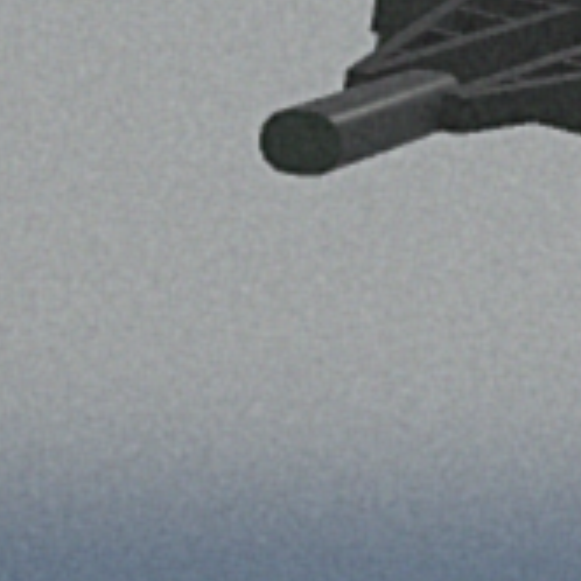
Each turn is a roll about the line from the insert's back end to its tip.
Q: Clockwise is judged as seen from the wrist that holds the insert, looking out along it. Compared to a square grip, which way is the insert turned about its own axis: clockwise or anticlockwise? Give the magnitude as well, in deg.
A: clockwise, 7°
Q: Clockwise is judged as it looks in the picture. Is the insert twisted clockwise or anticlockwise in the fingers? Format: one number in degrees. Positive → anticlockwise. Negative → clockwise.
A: 7
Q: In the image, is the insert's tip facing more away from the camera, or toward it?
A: toward
